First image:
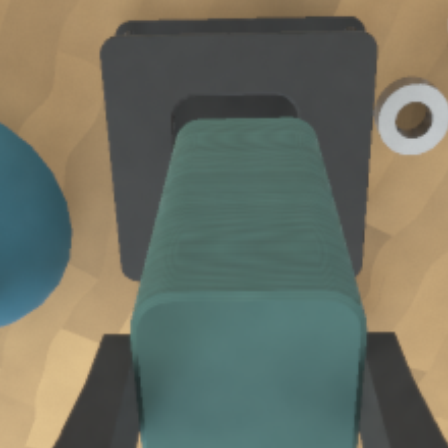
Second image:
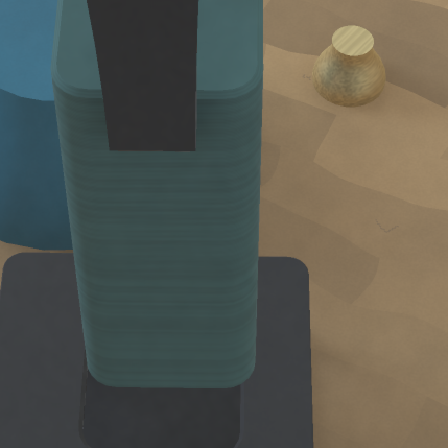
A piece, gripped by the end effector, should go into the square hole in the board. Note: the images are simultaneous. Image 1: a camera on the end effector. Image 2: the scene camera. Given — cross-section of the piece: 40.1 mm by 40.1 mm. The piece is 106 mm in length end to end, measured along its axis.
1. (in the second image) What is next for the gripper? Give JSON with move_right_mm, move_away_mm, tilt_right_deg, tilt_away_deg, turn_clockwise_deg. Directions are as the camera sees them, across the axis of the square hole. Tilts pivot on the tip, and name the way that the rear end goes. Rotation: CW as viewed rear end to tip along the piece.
{"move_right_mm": -2.9, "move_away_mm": 3.9, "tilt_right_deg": 1, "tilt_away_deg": 1, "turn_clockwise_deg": 0}
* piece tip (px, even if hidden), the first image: (246, 186)
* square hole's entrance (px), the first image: (236, 158)
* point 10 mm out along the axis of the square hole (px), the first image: (235, 167)
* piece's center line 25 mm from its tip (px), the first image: (246, 218)
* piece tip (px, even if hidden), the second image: (172, 318)
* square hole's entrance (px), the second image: (163, 385)
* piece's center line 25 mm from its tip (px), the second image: (170, 259)
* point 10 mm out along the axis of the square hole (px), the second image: (162, 365)
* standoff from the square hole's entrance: 37.2 mm
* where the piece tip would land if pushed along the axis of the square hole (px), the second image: (174, 398)
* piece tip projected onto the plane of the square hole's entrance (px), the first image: (247, 148)
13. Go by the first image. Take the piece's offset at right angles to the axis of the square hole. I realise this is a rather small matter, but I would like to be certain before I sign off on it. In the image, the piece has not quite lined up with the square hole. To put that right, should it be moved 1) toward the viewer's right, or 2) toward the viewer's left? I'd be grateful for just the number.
2
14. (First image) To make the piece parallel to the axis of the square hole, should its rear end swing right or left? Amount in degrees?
1° left
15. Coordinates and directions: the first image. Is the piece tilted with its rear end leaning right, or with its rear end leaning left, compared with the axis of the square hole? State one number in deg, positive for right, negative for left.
+1
